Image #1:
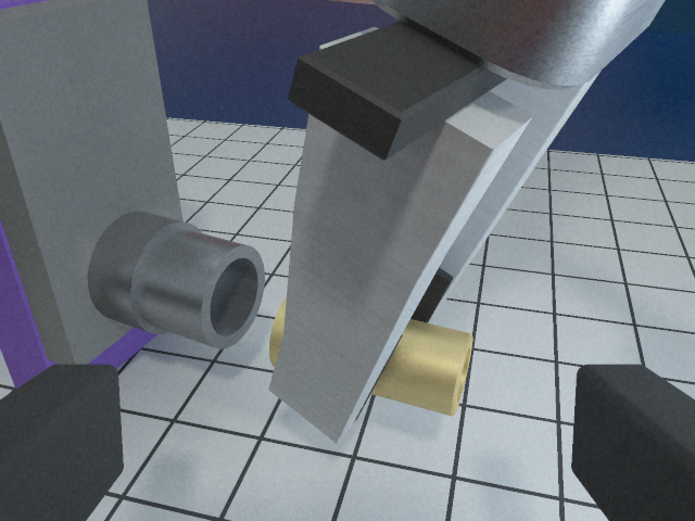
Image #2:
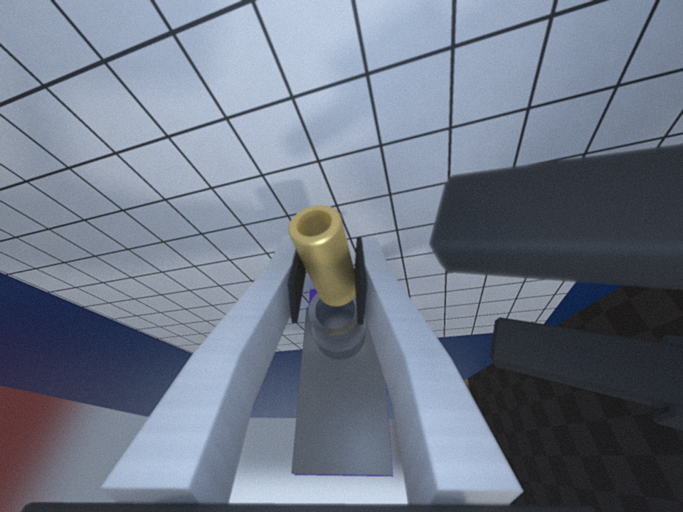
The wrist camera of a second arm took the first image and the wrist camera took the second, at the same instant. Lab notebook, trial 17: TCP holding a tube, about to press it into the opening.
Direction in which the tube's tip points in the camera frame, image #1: [-0.94, -0.20, 0.29]
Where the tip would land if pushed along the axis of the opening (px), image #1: (229, 312)
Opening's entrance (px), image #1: (235, 297)
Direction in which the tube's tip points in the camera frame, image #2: [0.18, 0.60, 0.78]
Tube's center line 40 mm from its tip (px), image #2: (319, 237)
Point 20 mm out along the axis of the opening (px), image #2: (331, 292)
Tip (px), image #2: (338, 287)
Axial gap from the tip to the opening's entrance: 18.7 mm
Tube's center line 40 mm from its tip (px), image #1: (431, 366)
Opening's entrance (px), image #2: (335, 309)
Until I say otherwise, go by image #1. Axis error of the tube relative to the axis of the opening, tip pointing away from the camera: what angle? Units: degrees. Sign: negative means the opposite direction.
-5.4
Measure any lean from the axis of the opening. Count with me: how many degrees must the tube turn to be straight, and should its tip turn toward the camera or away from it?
5.4 degrees, away from the camera.
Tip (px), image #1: (286, 330)
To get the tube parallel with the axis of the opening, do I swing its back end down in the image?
Yes
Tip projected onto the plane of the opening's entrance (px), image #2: (340, 304)
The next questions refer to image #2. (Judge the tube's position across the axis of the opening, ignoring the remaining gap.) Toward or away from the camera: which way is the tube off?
Away from the camera
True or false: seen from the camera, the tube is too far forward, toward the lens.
False
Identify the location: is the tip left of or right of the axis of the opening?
Right
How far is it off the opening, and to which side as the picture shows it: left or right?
3.8 mm to the right
